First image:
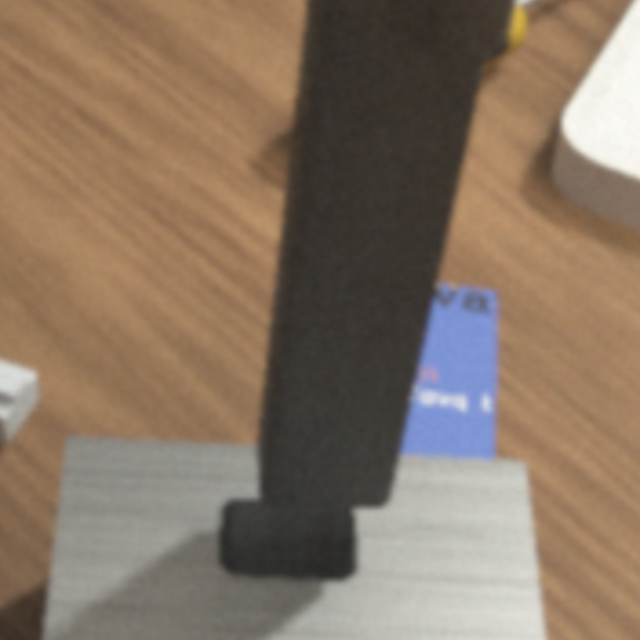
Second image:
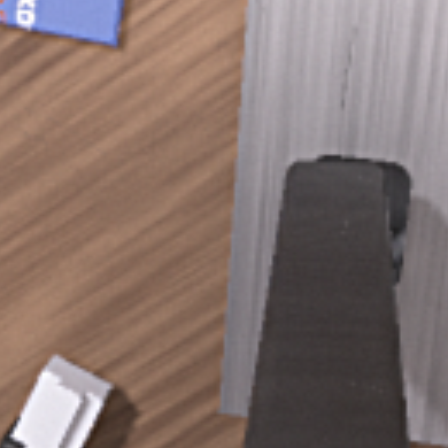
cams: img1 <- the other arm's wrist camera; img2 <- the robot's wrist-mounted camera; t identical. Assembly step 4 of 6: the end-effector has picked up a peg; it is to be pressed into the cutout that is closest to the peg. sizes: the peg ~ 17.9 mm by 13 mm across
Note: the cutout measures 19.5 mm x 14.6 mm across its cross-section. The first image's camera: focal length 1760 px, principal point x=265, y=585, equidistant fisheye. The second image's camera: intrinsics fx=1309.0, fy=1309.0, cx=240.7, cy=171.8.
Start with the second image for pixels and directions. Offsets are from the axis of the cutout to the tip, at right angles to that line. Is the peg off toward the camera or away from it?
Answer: toward
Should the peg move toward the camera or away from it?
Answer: away
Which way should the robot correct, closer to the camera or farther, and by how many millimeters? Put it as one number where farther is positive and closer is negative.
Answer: +3.3 mm
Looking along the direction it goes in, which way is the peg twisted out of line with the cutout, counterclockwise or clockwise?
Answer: It's twisted 3° counterclockwise out of line.
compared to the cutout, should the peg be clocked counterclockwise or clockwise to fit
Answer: clockwise
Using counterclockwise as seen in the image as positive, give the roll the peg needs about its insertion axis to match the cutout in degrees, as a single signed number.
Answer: -3
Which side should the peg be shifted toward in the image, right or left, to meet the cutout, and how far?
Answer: Right, 2.7 mm
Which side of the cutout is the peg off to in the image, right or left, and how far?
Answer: Left, 2.7 mm
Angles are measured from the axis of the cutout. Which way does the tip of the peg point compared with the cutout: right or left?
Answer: Left
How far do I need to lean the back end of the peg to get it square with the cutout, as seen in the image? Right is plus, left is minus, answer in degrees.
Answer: -5°
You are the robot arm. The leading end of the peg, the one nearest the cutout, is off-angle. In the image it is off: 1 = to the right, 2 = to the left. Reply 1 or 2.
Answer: 2
